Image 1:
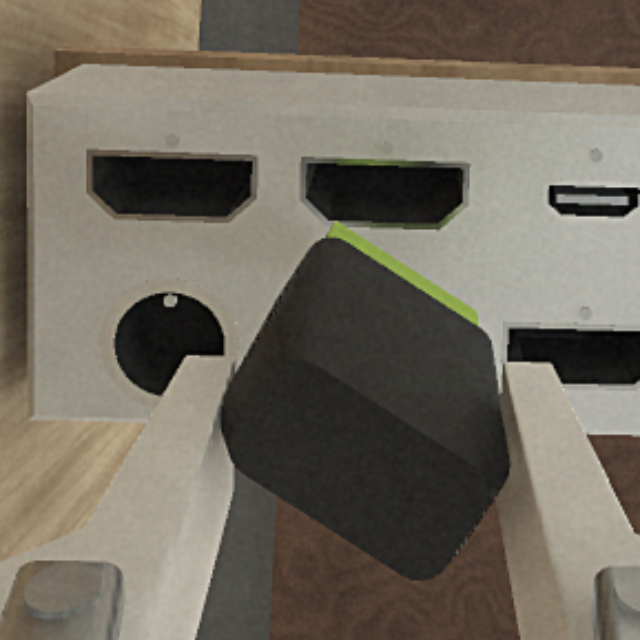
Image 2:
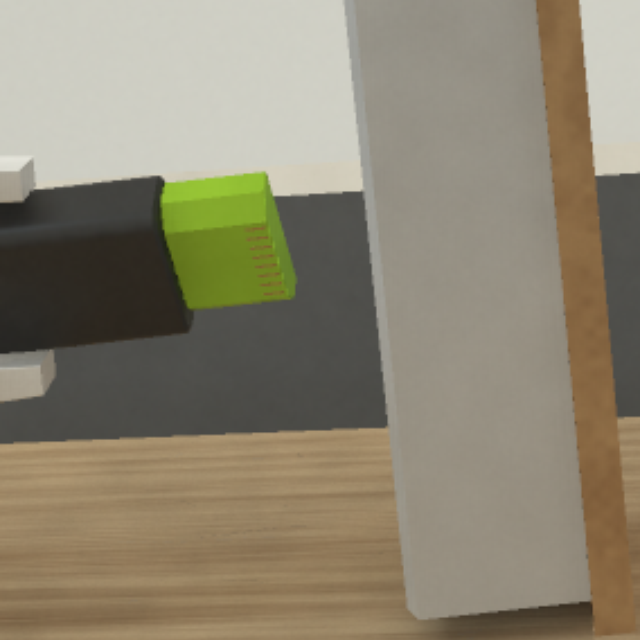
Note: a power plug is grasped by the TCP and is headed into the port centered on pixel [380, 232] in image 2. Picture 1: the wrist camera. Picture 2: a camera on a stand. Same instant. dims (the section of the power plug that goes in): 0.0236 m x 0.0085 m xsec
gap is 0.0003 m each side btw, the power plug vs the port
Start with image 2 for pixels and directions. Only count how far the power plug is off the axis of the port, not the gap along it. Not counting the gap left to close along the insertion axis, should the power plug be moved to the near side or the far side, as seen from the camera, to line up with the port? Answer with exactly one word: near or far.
far
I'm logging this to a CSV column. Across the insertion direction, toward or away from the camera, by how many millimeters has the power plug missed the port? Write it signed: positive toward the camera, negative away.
9.3
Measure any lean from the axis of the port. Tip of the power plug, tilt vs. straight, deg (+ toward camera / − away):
6°
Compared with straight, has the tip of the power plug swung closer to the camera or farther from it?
closer
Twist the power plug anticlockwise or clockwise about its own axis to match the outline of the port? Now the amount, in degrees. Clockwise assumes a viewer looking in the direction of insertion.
30° anticlockwise
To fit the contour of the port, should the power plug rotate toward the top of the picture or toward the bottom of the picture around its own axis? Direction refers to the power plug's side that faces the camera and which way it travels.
up
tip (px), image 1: (390, 290)
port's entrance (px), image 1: (384, 194)
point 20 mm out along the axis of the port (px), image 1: (381, 237)
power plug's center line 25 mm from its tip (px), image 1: (379, 352)
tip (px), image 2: (280, 242)
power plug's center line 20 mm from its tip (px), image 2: (158, 256)
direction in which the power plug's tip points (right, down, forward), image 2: [0.99, -0.12, 0.00]
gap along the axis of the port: 15.9 mm
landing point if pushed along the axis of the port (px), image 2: (377, 233)
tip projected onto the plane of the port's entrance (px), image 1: (391, 251)
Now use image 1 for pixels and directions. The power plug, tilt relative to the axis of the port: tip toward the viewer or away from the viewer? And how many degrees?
6° away
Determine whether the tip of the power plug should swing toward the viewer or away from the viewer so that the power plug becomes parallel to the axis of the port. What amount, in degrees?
6° toward
